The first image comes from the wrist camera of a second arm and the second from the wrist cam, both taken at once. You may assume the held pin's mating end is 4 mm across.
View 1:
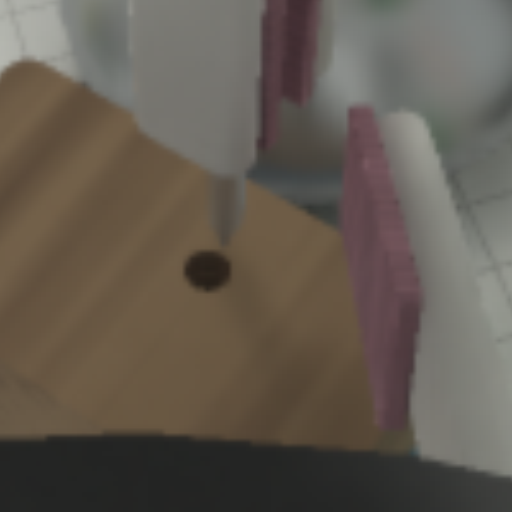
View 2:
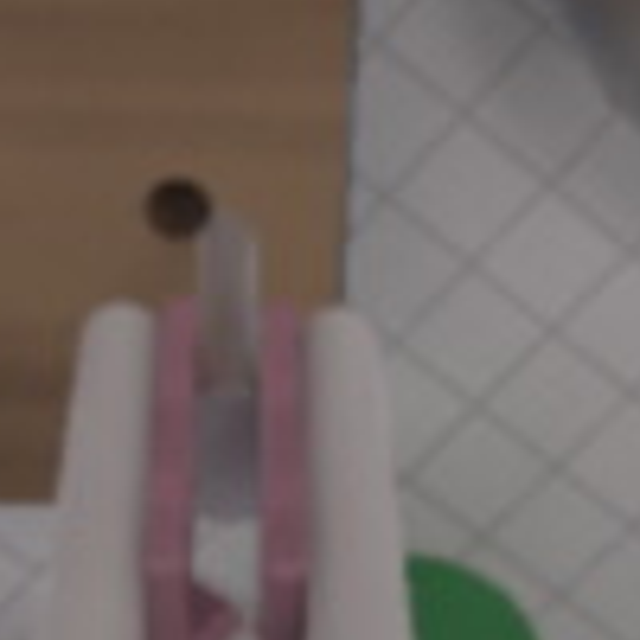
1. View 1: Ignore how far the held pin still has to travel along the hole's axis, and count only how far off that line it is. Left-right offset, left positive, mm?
-1.8 mm
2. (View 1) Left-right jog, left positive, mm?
1.8 mm
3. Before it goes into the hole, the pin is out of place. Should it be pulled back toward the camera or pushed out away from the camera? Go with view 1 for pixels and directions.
Pulled back
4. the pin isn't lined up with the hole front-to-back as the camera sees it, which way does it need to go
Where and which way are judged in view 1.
forward, toward the camera
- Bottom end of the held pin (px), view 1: (224, 244)
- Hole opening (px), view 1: (207, 270)
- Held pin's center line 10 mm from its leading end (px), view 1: (226, 194)
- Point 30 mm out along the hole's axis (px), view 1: (207, 107)
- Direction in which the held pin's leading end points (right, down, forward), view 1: [0.04, 0.55, 0.84]
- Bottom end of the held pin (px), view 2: (226, 208)
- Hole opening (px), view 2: (178, 209)
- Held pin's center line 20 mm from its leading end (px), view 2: (227, 324)
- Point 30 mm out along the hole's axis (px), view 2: (164, 394)
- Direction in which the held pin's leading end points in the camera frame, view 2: [0.01, -0.48, 0.88]
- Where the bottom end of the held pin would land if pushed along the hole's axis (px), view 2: (226, 207)
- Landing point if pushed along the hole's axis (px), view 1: (224, 245)
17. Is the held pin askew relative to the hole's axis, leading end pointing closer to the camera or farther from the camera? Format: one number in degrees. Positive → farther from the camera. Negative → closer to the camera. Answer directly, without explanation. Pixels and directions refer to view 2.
0
